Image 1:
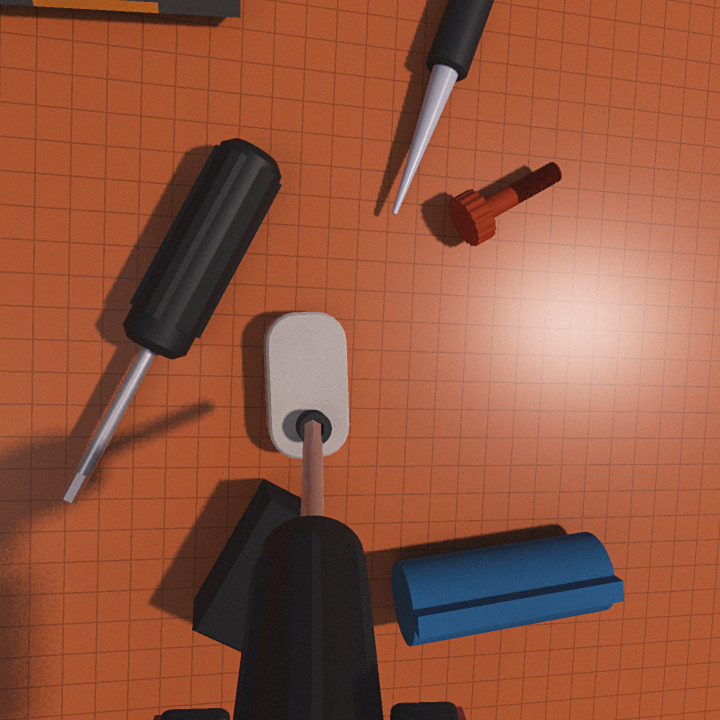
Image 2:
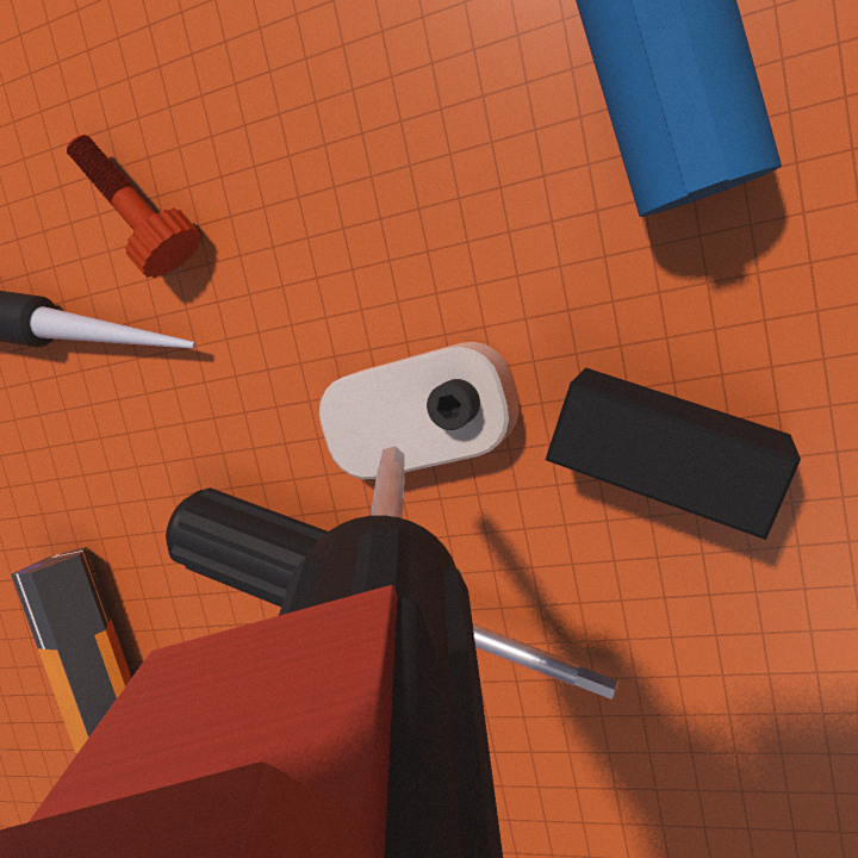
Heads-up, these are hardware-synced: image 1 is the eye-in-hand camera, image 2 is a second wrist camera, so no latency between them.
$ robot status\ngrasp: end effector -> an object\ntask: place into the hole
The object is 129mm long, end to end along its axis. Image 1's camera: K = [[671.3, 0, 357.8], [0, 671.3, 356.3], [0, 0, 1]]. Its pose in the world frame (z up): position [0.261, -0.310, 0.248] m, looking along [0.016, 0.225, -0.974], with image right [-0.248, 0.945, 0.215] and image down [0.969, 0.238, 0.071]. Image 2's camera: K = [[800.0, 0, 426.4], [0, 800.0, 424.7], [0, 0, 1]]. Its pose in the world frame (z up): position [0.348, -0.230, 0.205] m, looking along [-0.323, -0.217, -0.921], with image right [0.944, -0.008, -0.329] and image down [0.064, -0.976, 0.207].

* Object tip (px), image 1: (312, 427)
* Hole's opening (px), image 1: (315, 429)
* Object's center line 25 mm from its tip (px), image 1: (312, 473)
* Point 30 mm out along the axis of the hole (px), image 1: (331, 447)
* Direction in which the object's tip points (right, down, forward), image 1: [-0.06, -0.38, 0.92]
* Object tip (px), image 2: (392, 457)
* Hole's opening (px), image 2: (448, 407)
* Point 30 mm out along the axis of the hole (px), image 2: (403, 434)
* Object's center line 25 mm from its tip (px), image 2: (388, 501)
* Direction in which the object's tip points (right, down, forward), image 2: [-0.01, -0.28, 0.96]
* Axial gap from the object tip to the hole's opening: 26.3 mm
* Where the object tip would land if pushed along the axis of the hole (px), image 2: (432, 430)
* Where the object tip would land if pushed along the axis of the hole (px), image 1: (301, 413)

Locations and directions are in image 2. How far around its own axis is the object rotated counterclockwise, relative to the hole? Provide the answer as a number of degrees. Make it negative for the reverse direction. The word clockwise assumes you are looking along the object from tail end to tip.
-1

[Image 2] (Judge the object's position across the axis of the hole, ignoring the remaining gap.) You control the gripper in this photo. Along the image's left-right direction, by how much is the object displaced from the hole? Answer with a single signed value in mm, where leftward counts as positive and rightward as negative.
+4.0 mm

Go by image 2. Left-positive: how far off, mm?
4.0 mm

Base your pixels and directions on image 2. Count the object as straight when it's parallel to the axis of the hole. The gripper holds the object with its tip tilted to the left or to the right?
The tip is tilted to the left.

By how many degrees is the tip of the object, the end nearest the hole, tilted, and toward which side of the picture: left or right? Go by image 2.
20° to the left

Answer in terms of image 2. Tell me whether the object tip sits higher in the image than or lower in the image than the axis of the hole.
Lower

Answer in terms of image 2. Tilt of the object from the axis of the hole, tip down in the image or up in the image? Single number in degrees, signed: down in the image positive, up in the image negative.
-3

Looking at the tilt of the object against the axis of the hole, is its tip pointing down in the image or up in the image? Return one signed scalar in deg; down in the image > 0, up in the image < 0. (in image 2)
-3

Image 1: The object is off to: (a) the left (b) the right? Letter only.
a

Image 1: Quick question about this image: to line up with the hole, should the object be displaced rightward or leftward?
It should be displaced rightward.
